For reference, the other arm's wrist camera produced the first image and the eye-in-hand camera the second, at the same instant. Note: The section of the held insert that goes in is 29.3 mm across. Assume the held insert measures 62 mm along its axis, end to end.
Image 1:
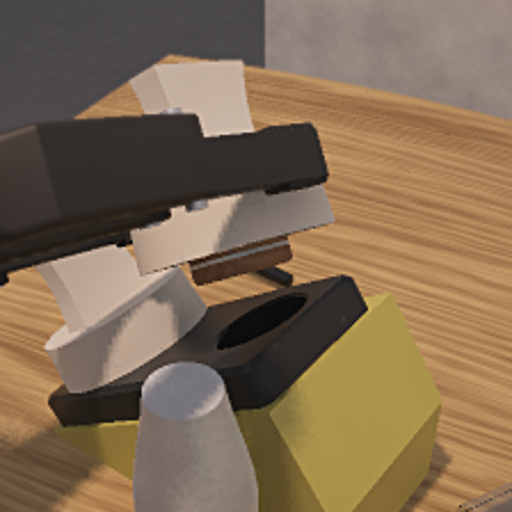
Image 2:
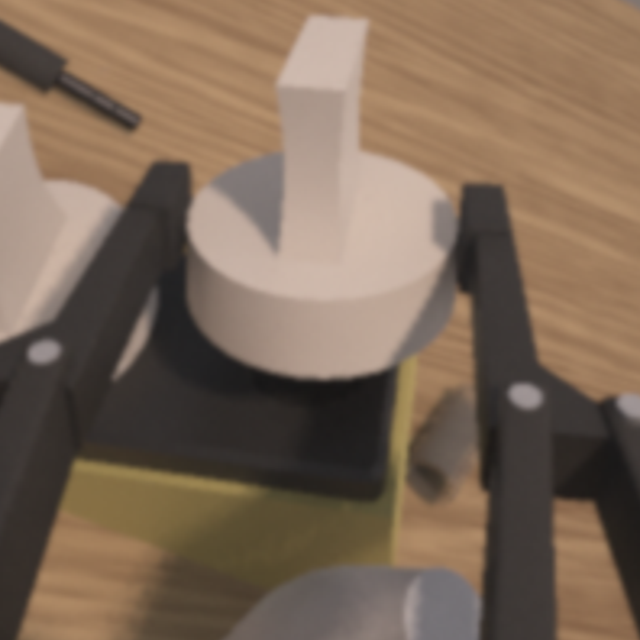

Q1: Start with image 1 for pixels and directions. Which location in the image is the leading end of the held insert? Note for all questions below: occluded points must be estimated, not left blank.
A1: [244, 273]

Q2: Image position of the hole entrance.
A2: [260, 319]

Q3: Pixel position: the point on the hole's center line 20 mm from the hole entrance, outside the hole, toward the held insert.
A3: [227, 261]

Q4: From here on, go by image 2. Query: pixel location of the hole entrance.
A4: [309, 345]

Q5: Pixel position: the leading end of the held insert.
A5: [321, 308]

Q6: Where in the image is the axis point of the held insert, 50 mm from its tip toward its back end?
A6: [324, 107]

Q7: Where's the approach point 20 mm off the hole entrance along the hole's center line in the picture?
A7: [304, 296]

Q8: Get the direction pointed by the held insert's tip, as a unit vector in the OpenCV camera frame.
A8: [-0.01, 0.87, 0.49]

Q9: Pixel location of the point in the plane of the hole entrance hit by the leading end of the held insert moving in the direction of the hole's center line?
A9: [324, 345]

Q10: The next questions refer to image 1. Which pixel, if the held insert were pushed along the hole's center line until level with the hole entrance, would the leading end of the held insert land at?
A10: [268, 317]

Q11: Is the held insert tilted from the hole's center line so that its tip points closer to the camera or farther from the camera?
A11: closer

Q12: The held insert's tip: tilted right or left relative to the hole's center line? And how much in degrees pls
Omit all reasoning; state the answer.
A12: left, 13 deg

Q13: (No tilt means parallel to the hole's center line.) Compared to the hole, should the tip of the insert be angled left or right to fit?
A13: Right.

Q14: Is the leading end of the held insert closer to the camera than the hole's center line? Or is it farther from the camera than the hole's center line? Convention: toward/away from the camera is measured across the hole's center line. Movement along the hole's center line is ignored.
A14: closer

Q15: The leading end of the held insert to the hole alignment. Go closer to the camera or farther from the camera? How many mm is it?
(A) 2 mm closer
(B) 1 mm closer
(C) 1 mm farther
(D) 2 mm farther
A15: D

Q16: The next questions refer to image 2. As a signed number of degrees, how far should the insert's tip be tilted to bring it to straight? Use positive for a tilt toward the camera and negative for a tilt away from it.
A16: -16°

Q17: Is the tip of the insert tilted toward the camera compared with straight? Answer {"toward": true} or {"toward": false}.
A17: {"toward": true}

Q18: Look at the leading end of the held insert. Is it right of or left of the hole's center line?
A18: right

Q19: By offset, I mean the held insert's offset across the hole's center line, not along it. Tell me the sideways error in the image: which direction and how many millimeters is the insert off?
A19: Right, 3 mm
